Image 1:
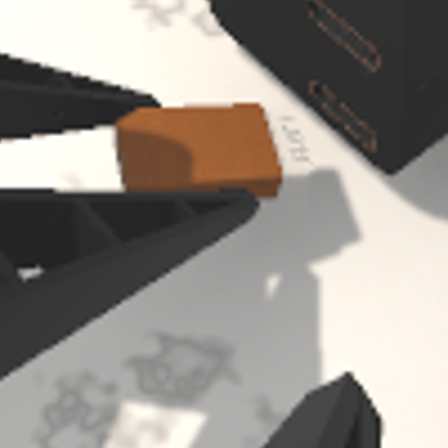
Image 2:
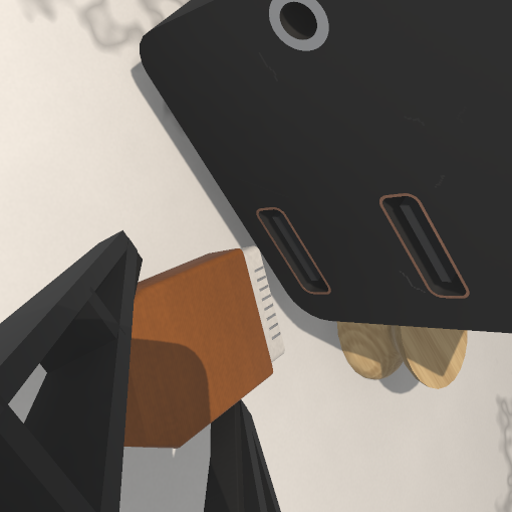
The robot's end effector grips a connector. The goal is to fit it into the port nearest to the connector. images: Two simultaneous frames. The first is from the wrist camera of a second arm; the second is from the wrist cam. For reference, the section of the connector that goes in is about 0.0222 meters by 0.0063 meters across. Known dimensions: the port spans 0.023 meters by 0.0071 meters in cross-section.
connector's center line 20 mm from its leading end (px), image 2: [204, 332]
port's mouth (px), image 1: [343, 115]
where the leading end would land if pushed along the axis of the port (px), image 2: [294, 253]
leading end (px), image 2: [259, 300]
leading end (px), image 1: [300, 147]

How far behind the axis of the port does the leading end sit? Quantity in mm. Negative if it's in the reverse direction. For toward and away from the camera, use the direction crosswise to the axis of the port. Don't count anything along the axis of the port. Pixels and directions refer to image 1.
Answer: -0.2
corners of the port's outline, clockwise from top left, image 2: [255, 211], [279, 208], [331, 292], [306, 291]
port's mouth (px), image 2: [293, 251]

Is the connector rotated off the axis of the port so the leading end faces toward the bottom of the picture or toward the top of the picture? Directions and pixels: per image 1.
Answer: down

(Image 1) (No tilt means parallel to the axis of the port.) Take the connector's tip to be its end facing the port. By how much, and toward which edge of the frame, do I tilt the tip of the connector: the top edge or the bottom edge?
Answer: 30° toward the top edge

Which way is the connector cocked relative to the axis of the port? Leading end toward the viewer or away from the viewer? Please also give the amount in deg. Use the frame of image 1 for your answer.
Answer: 0°

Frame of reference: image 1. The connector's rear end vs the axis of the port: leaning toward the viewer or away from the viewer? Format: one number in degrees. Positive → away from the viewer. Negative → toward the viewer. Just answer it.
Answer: 0
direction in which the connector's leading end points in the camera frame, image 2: [0.57, -0.07, 0.82]
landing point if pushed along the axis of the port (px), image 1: [344, 116]
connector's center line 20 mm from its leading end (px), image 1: [220, 152]

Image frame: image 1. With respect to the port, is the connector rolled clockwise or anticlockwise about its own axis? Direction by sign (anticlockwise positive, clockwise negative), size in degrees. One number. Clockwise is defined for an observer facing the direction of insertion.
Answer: 0
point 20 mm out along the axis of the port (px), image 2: [244, 318]

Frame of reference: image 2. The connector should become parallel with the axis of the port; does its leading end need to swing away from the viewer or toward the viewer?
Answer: toward

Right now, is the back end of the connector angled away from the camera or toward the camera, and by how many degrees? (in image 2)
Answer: Toward the camera, 28 degrees
